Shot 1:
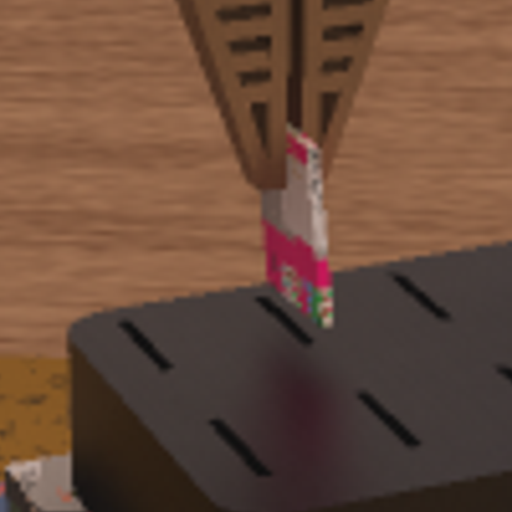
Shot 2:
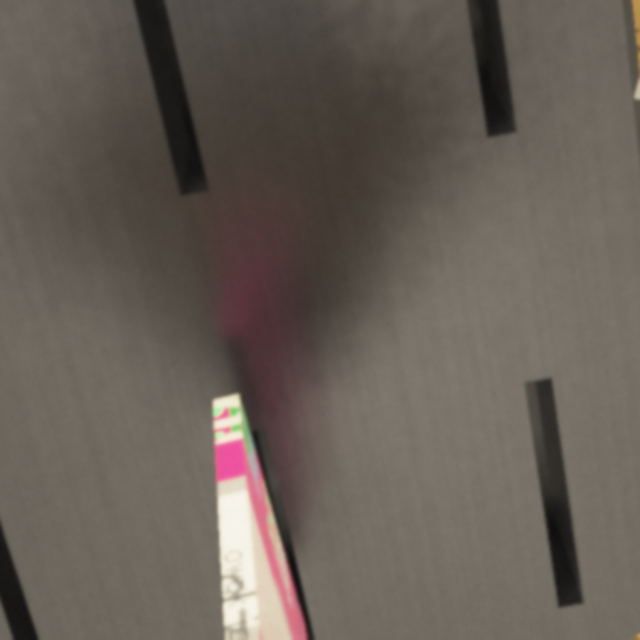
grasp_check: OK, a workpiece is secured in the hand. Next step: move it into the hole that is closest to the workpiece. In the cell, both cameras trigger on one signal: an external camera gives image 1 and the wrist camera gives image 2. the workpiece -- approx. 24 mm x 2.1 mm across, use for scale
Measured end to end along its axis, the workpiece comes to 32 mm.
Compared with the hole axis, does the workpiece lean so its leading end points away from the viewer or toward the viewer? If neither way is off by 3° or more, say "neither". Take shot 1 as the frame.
neither

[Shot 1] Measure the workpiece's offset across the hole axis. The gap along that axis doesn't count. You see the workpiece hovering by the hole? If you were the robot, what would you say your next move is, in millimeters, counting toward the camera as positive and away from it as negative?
-6.6 mm

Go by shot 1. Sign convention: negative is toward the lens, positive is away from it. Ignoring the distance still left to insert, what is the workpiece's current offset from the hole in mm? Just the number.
-6.6

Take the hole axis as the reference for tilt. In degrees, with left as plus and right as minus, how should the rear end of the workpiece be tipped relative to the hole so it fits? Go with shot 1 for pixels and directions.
-4°

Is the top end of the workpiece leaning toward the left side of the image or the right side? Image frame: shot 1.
Left side

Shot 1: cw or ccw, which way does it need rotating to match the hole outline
cw

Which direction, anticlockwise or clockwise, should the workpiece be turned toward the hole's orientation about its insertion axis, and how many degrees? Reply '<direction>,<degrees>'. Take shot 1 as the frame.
clockwise,2
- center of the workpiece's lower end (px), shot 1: (300, 303)
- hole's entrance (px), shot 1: (284, 320)
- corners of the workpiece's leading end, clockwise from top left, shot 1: (267, 283), (279, 280), (333, 325), (322, 328)
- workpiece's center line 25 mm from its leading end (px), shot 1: (288, 165)
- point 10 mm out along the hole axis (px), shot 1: (283, 265)
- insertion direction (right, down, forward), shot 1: [0.00, 0.98, 0.19]
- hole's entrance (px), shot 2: (279, 544)
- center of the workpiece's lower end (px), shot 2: (260, 516)
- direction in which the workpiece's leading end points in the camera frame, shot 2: [-0.08, -0.35, 0.93]
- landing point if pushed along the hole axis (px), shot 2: (260, 479)
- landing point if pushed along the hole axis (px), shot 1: (300, 334)

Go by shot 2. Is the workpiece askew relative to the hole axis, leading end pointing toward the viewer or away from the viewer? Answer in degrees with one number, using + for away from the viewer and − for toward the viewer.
0

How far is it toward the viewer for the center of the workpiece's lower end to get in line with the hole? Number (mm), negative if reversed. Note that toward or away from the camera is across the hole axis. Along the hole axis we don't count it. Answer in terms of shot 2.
-6.9
